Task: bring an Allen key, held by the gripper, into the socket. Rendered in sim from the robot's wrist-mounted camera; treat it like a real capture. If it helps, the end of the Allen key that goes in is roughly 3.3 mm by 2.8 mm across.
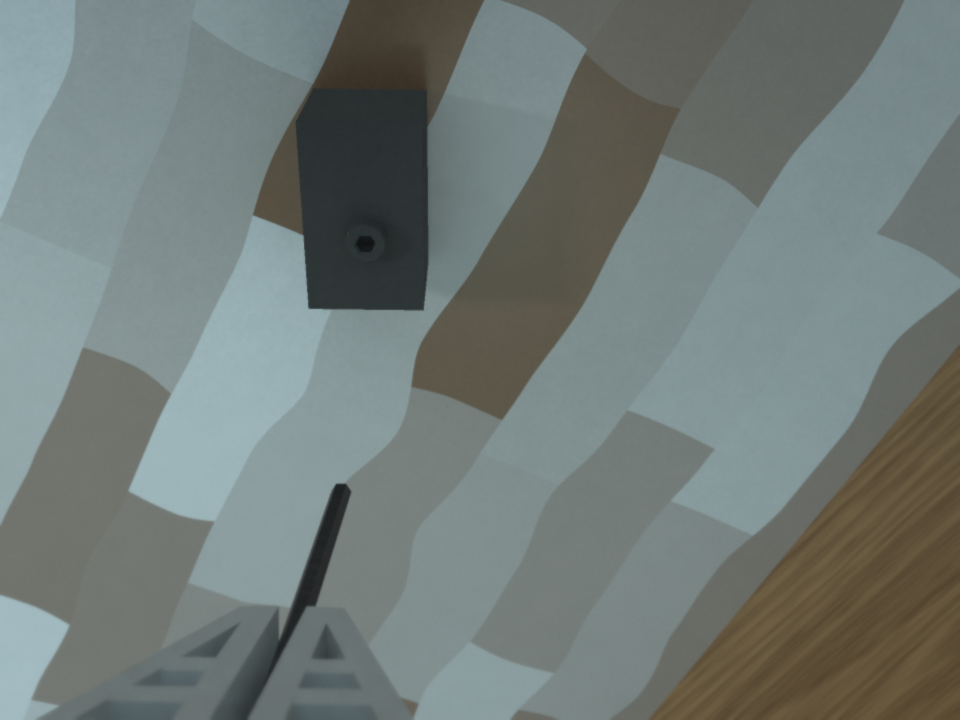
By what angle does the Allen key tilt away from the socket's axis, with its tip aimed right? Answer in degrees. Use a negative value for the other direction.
4

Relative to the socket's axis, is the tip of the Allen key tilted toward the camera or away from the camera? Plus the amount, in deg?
Away, 6°

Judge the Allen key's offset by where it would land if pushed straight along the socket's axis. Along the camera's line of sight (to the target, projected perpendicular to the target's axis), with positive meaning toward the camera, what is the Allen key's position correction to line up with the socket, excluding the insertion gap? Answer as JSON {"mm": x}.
{"mm": 18.4}

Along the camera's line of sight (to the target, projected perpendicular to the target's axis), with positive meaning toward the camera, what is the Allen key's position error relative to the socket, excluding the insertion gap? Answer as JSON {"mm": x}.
{"mm": -18.4}
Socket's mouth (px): x=365, y=244
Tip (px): x=341, y=490
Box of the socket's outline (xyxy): [356, 236, 375, 252]
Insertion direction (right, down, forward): [0.00, -0.48, 0.88]
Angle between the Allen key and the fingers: 14°
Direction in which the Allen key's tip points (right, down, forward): [0.04, -0.37, 0.93]
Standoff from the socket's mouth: 57.3 mm
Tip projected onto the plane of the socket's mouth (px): x=372, y=329
